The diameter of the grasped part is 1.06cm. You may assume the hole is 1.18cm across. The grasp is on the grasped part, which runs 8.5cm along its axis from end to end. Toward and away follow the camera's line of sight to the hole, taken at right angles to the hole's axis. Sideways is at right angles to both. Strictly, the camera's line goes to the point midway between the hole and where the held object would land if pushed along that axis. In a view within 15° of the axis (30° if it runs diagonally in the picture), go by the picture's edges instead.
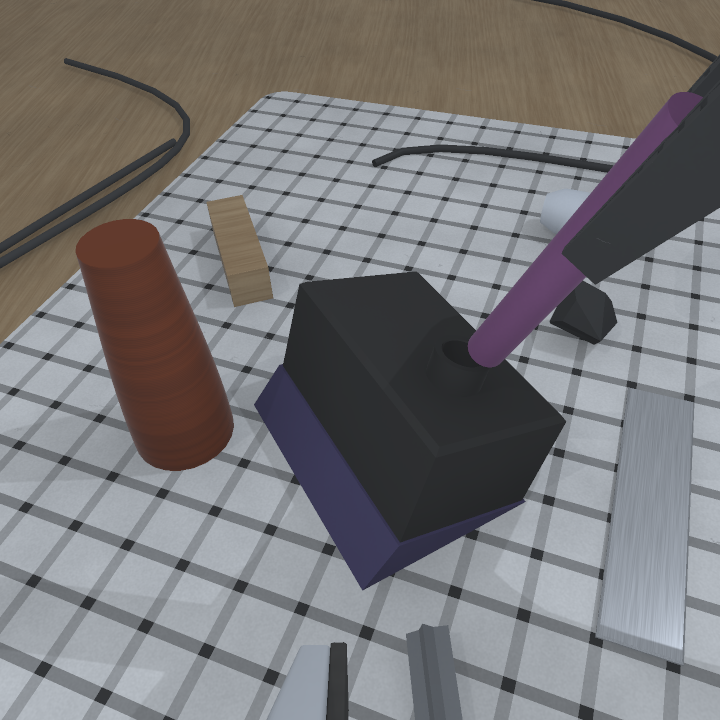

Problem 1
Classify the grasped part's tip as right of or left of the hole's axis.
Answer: Right
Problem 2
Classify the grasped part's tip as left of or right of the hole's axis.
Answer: Right
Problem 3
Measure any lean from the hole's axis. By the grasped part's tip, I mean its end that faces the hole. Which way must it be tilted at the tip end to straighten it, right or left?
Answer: right
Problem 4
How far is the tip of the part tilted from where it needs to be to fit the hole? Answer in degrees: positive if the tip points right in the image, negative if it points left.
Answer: -11°
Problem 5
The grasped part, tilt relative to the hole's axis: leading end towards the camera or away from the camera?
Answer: Away
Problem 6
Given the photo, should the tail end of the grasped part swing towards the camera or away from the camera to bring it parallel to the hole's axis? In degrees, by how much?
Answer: 24° away
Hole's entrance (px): (463, 352)
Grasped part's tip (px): (486, 349)
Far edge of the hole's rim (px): (468, 342)
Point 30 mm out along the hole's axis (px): (502, 257)
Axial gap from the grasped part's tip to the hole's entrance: 2 mm
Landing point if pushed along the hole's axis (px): (483, 356)
